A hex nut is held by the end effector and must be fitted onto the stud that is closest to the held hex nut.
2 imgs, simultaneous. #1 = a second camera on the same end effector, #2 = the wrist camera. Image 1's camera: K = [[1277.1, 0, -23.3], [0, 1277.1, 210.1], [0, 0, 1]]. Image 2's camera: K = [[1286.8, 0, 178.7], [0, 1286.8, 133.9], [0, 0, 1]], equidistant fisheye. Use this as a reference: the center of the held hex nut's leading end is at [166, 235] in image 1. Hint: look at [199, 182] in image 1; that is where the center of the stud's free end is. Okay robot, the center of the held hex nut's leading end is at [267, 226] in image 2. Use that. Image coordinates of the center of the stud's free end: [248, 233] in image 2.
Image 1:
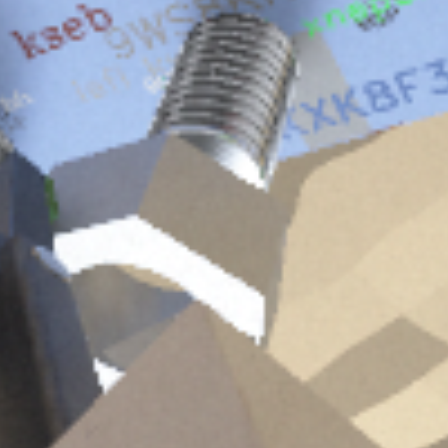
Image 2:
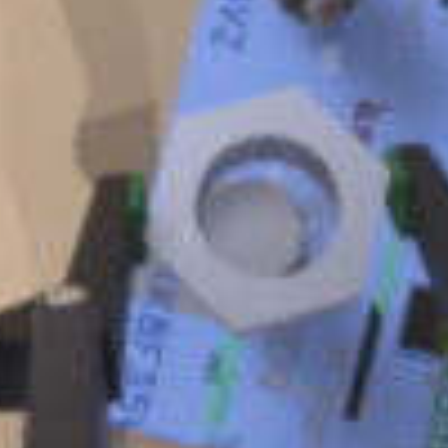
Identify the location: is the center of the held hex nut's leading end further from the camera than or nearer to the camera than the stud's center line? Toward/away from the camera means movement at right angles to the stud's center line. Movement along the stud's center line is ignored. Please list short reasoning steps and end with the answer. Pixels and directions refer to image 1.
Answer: Leading end at [166, 235], stud at [199, 182]
Gap along the axis ≈ 15.7 mm
Pushed straight on, it lands at [189, 166]
Its miss has a component of 12.4 px nearer to the camera
Scale that way ≈ 5.28 px/mm
Offset = 12.4 / 5.28 = 2.3 mm
=> nearer

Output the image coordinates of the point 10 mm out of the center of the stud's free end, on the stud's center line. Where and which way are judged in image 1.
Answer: [185, 225]

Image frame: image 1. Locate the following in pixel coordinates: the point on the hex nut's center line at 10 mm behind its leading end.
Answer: [148, 285]

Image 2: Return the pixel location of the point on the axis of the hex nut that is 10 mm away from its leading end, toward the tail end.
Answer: [267, 214]

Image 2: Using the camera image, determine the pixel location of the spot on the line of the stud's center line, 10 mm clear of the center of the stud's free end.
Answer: [248, 225]

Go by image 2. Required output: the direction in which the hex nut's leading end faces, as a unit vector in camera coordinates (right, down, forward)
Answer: [0.06, 0.24, 0.97]

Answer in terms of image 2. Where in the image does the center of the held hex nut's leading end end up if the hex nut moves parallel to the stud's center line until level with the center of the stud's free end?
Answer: [266, 237]

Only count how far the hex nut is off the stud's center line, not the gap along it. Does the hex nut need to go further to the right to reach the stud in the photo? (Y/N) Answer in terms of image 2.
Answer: N
